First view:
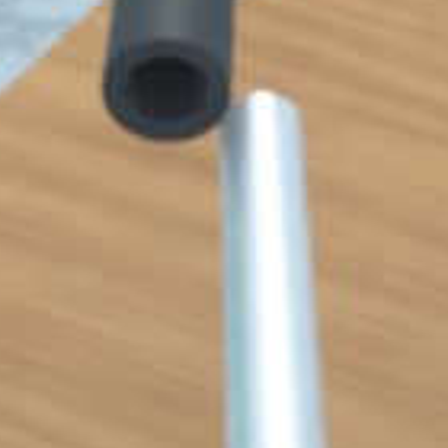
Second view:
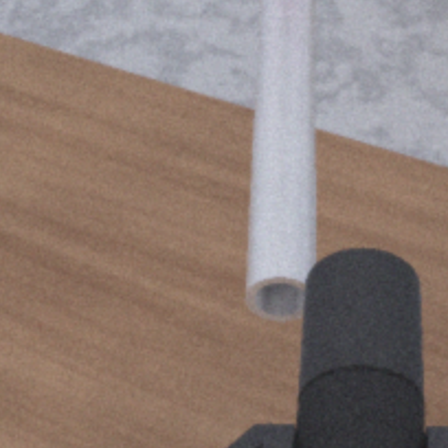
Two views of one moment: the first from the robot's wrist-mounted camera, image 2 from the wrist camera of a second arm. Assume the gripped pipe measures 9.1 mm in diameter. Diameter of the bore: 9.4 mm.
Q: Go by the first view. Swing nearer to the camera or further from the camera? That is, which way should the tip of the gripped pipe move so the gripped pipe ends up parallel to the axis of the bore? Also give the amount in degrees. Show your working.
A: Tip at (261, 127)
30 mm back along its center line: (269, 300)
If it were straight, that would be at (257, 316)
The difference has a component of 16.1 px nearer to the camera
At about 7.3 px/mm, that's 16.1 / 7.3 = 2.2 mm
Its tail end leans asin(2.2 / 30) = 4° that way, so its tip points further from the camera
=> 4° nearer
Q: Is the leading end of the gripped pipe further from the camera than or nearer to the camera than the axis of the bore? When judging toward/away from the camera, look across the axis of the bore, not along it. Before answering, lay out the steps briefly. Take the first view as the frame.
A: The first view: tip at (261, 127), bore at (166, 92)
The second view: tip at (280, 299), bore at (362, 288)
Let g be the gap along the axis, d the offset away from the first view's camera, and s the offset to the right in the first view
s ≈ 10.8 mm
In the first view it looks 3.0 mm out along the axis: 0.61 g + 0.79 d - 0.04 s = 3.0
In the second view it looks -1.6 mm out along the axis: 0.72 g - 0.69 d - 0.05 s = -1.6
Solving: g = 1.5 mm, d = 3.2 mm
=> Further
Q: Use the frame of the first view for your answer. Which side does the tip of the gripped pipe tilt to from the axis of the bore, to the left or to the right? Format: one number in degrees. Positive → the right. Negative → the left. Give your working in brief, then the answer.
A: Tip at (261, 127)
30 mm back along its center line: (269, 300)
If it were straight, that would be at (257, 316)
The difference has a component of 10.7 px to the right
At about 10.17 px/mm, that's 10.7 / 10.17 = 1.1 mm
Its tail end leans asin(1.1 / 30) = 2° that way, so its tip points to the left
=> -2
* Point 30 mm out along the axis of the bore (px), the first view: (150, 277)
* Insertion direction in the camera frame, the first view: [0.01, -0.68, 0.74]
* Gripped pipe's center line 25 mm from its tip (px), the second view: (283, 163)
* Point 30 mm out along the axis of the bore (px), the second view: (364, 137)
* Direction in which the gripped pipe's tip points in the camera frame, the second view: [0.02, 0.66, -0.75]
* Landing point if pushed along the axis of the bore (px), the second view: (280, 308)
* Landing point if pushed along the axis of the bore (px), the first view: (261, 119)
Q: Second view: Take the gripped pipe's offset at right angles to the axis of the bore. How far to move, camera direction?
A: 4.4 mm toward the camera.
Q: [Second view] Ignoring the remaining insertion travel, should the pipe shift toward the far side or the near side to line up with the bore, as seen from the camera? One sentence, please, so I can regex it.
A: It should shift toward the near side.
